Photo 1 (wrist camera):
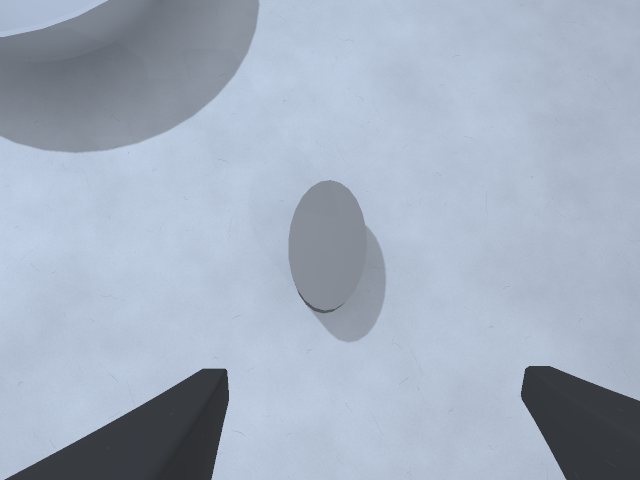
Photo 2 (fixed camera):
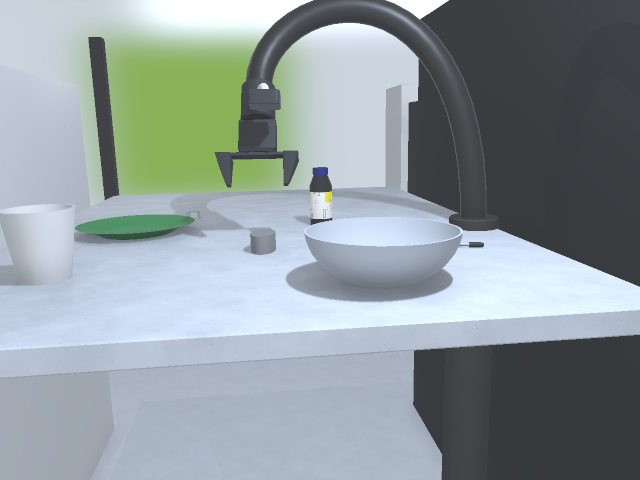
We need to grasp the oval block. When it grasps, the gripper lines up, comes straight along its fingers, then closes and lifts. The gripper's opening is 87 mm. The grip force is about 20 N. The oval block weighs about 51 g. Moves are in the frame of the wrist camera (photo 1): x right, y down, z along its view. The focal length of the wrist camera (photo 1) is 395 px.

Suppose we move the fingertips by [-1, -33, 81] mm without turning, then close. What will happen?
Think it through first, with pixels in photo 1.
Open fingertips: [263, 258] and [436, 257]
Their height above the table: 25 mm
Way in: clear.
The fingers overlap it by 7 mm from their tips.
Width at the pads: 38 mm
Once gripped, the pads press on it about 5° from head-on.
Weight: about 51 g
Center of mass: [326, 248]
The pads can hold that.
Answer: It's held firmly, and lifts cleanly.

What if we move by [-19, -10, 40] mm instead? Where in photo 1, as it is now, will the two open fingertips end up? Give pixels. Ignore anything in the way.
[204, 320] and [424, 319]

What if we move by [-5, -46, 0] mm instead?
[210, 225] and [505, 225]

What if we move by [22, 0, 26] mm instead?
[306, 357] and [546, 355]

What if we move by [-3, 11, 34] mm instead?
[242, 380] and [470, 378]

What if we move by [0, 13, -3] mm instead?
[225, 434] and [527, 431]

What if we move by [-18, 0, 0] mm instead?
[167, 384] and [462, 381]

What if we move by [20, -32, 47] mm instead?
[304, 264] and [514, 264]
